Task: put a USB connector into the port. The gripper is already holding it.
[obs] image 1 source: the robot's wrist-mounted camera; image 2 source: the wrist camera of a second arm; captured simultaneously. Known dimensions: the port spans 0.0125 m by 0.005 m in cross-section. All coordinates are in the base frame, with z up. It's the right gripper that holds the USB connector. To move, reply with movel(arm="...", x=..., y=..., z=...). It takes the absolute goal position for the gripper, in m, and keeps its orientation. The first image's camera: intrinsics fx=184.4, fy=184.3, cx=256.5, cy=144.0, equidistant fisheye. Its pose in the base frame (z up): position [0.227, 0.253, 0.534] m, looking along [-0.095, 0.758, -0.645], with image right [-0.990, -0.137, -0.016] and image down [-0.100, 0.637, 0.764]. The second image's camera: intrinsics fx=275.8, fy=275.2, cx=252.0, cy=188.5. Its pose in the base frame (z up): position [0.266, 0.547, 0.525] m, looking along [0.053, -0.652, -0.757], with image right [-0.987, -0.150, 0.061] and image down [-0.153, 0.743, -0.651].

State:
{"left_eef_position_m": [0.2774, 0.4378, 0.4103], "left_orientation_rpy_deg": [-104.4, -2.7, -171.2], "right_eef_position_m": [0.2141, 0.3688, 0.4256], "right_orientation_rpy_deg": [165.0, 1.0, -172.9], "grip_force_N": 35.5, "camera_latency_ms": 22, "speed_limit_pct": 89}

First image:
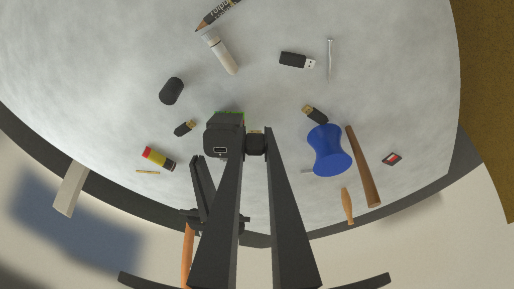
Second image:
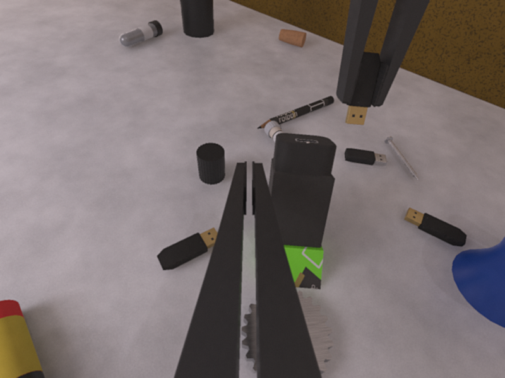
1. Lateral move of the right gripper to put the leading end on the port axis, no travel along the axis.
movel(arm="right", x=0.2477, y=0.3938, z=0.4368)
